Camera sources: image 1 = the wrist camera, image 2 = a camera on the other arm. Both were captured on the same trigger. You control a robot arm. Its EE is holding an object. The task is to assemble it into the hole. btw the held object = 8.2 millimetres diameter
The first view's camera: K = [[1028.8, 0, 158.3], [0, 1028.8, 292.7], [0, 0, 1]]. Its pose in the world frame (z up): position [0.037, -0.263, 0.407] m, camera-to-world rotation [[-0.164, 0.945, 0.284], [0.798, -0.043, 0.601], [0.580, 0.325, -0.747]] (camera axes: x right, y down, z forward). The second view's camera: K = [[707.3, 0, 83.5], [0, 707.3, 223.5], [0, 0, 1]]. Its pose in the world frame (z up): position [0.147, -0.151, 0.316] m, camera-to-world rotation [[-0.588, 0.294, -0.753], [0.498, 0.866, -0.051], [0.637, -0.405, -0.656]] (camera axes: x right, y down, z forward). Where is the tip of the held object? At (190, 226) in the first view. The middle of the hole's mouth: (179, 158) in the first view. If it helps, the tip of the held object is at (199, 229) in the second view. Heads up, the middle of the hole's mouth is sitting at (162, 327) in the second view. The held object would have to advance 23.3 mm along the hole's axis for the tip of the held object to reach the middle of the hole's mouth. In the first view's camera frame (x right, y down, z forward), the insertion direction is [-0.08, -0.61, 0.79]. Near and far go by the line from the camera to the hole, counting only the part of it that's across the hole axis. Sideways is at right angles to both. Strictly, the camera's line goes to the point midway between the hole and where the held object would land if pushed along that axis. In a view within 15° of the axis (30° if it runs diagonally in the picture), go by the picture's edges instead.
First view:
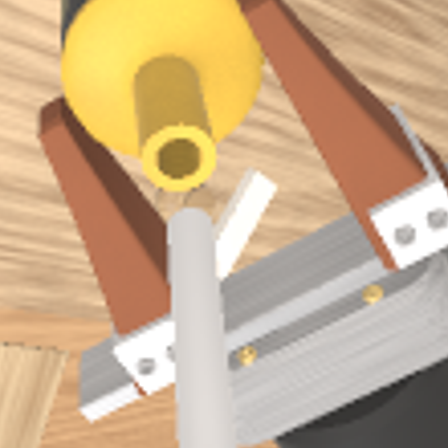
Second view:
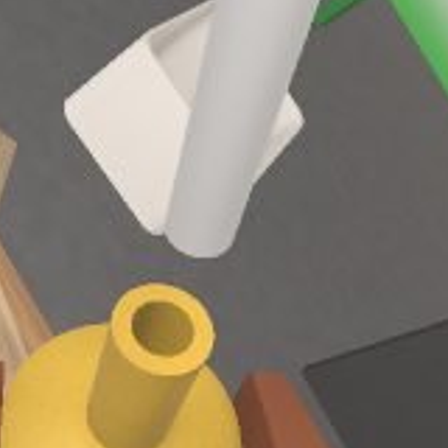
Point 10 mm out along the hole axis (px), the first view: (184, 185)
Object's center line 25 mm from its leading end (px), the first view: (197, 317)
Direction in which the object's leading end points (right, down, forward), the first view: [-0.02, -0.63, 0.78]
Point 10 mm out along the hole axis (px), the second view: (177, 290)
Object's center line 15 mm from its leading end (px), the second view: (226, 137)
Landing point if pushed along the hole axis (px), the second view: (160, 328)
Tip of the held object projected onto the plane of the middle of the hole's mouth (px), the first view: (178, 160)

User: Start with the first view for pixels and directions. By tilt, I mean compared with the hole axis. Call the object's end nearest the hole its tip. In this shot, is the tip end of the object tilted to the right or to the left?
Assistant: It's tilted to the right.

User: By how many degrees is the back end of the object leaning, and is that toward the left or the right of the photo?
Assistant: 3°, toward the left.

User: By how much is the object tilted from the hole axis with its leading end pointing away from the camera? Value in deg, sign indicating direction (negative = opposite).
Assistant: -1
